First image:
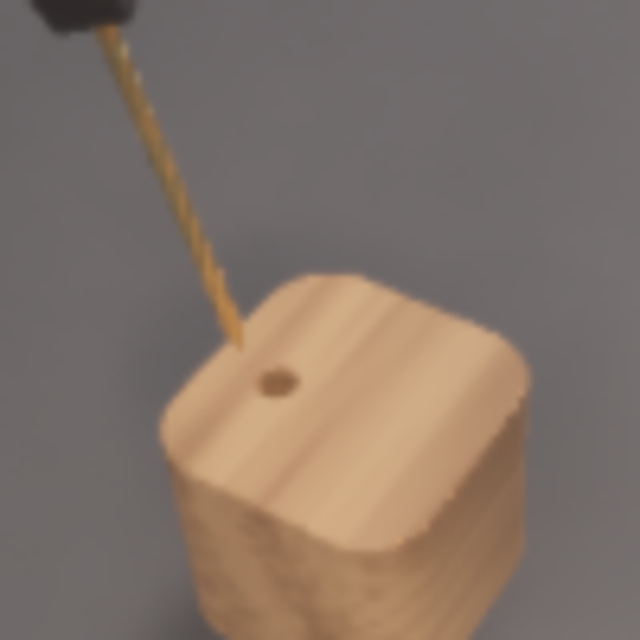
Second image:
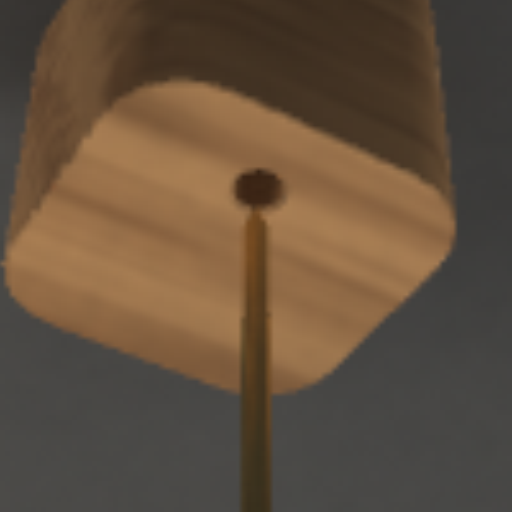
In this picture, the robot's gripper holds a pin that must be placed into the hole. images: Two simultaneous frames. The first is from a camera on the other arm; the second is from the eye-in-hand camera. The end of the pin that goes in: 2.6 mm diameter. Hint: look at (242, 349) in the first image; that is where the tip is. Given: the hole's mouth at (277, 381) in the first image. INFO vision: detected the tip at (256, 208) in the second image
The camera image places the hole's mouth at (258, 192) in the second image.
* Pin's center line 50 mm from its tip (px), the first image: (115, 52)
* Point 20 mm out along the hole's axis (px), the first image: (262, 277)
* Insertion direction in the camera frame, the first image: [0.01, 0.70, 0.71]
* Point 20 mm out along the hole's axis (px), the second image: (256, 335)
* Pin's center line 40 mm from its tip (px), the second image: (256, 486)
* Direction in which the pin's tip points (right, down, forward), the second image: [0.00, -0.73, 0.68]
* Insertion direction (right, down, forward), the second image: [0.01, -0.84, 0.54]
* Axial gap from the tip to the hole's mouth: 0.0066 m
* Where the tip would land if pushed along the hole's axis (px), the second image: (256, 163)
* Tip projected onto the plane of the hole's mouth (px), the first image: (247, 382)
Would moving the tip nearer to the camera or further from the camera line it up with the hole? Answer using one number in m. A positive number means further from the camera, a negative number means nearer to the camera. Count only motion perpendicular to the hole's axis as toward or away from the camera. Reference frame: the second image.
0.0041
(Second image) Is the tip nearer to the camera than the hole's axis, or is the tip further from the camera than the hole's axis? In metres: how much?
Nearer, 0.0041 m
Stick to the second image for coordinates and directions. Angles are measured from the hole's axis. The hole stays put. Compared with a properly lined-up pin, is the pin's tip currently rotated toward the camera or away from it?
The tip is rotated 10° away from the camera.
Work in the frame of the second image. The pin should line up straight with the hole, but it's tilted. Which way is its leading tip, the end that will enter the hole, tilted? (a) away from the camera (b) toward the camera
a
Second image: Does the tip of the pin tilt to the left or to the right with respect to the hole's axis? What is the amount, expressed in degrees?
0 degrees
